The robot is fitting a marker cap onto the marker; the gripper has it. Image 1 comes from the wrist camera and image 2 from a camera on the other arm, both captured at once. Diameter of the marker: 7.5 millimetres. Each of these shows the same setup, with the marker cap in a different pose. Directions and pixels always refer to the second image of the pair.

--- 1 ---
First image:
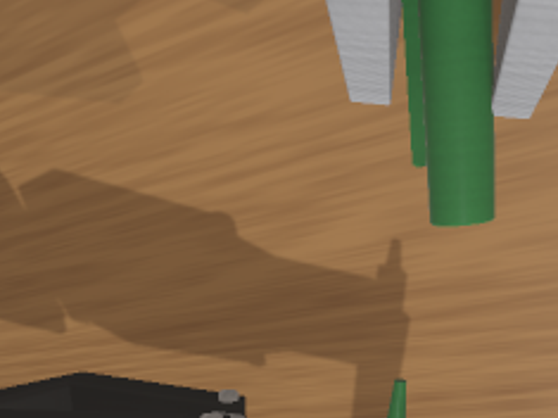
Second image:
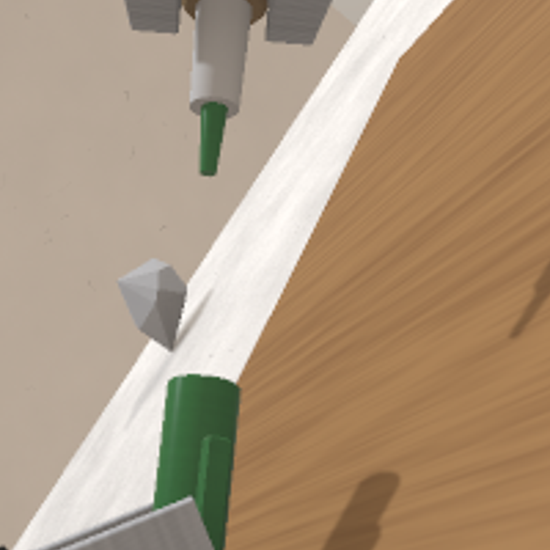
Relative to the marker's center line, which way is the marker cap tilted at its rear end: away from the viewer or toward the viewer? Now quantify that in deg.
toward, 11°
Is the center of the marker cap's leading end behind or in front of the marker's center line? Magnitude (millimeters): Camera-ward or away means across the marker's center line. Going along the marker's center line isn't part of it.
behind, 7 mm
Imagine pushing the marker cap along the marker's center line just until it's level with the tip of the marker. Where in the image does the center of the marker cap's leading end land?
(223, 193)

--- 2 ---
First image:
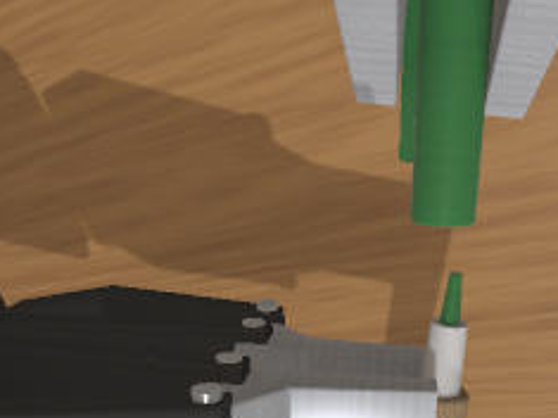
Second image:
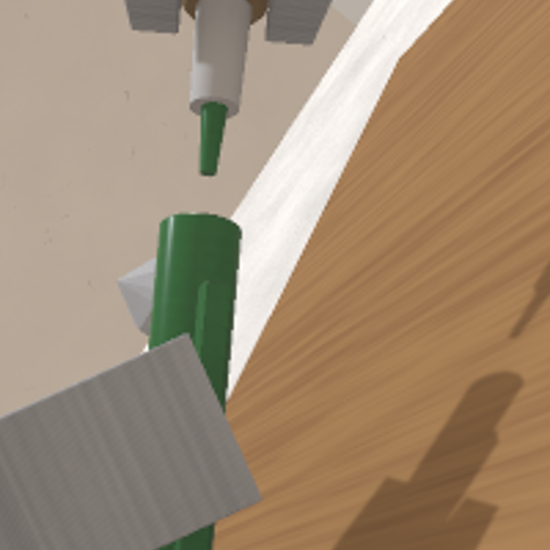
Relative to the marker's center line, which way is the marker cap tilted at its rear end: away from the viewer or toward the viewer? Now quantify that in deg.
toward, 4°
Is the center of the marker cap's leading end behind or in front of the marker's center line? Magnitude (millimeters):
in front, 3 mm
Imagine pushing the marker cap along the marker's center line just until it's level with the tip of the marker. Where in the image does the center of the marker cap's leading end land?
(207, 164)
